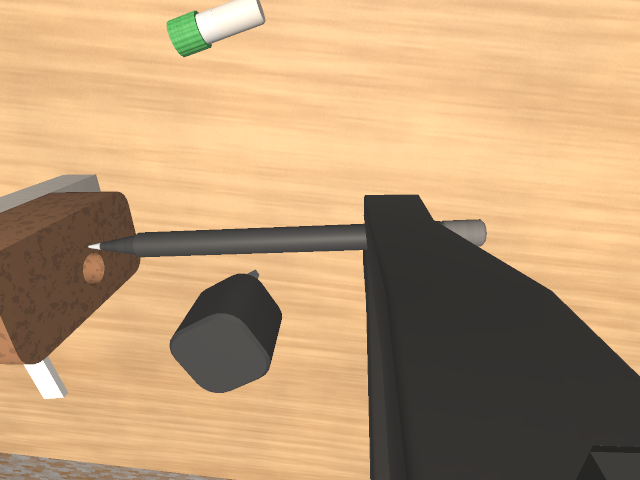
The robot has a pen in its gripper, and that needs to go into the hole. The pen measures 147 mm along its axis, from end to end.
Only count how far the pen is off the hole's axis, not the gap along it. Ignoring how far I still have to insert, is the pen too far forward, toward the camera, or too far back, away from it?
It's too far forward.
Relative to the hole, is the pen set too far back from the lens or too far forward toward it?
Too far forward toward the lens, 5.0 mm.
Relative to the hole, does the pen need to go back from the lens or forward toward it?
Back from the lens, 5.0 mm.
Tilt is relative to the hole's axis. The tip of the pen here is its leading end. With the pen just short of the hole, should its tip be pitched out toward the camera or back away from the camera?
Out toward the camera
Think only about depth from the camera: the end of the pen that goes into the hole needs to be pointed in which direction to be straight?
Toward the camera
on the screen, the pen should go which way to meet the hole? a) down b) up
a
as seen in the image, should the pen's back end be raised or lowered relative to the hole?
it should be lowered.
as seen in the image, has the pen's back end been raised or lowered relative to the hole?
it's been raised.
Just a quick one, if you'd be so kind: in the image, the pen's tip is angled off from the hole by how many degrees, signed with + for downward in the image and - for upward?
+2°
